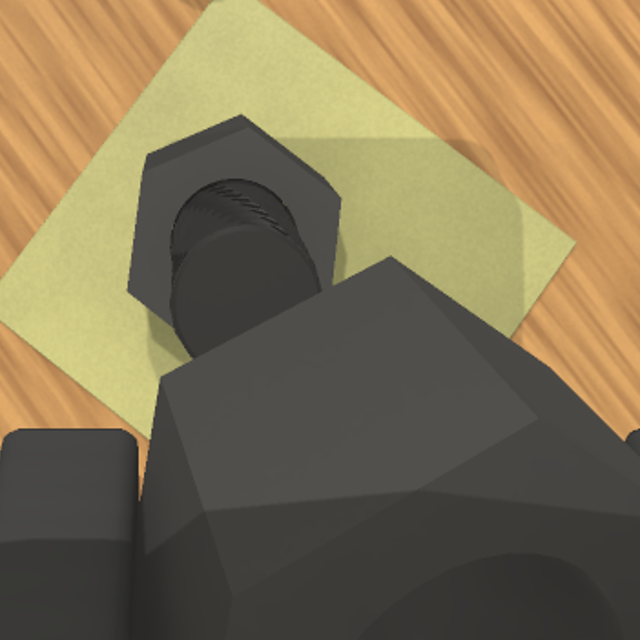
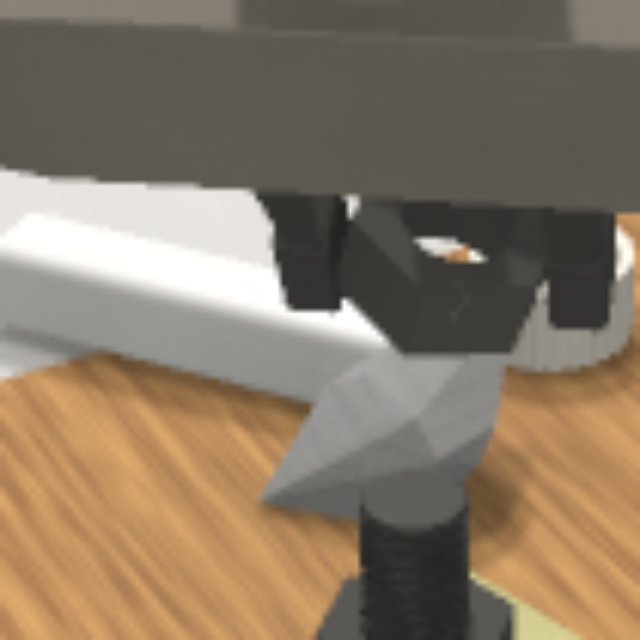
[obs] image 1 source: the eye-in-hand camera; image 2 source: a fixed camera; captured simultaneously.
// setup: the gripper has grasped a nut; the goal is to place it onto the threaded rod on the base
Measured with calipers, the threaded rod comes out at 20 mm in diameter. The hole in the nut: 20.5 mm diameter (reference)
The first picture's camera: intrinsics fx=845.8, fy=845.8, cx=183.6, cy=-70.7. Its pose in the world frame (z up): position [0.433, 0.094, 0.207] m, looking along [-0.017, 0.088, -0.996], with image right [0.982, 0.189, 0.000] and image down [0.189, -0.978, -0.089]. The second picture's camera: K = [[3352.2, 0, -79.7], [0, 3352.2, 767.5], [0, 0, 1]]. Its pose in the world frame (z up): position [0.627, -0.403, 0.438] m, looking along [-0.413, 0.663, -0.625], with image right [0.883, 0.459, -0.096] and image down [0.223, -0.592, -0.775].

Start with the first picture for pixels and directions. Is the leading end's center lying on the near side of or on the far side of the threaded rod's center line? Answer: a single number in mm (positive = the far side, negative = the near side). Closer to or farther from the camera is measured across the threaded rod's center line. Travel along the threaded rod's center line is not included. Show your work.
The first picture: leading end at (344, 479), threaded rod at (247, 304)
The second picture: leading end at (439, 283), threaded rod at (414, 498)
Let g be the gap along the axis, d the offset away from the first picture's camera, and s the offset to the right in the first picture
s ≈ 4.5 mm
In the first picture it looks 13.4 mm out along the axis: 0.33 g + 0.94 d - 0.05 s = 13.4
In the second picture it looks 36.1 mm out along the axis: 0.82 g - 0.57 d + 0.05 s = 36.1
Solving: g = 43.3 mm, d = -0.7 mm
So: -0.7
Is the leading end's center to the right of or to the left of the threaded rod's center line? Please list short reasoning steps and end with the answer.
Leading end at (344, 479), threaded rod at (247, 304)
Gap along the axis ≈ 43.2 mm
Pushed straight on, it lands at (279, 289)
Its miss has a component of 35.2 px right
Scale that way ≈ 7.88 px/mm
Offset = 35.2 / 7.88 = 4.5 mm
So: right
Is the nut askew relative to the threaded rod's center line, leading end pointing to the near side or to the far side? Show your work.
Leading end at (344, 479)
10 mm back along its center line: (410, 600)
If it were straight, that would be at (373, 566)
The difference has a component of 49.9 px to the far side
At about 16.51 px/mm, that's 49.9 / 16.51 = 3.0 mm
Its rear end leans asin(3.0 / 10) = 17° that way, so its leading end points to the near side
So: near side
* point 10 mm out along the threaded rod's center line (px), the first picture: (253, 334)
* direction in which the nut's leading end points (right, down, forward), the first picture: [-0.25, -0.16, 0.96]
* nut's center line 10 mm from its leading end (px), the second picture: (451, 243)
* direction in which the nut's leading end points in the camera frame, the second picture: [-0.08, 0.55, 0.83]
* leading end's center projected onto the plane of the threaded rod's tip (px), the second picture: (439, 494)
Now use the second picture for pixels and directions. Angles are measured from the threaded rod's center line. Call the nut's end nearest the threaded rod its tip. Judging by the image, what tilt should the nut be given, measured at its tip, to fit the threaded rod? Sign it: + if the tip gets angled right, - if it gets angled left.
12°
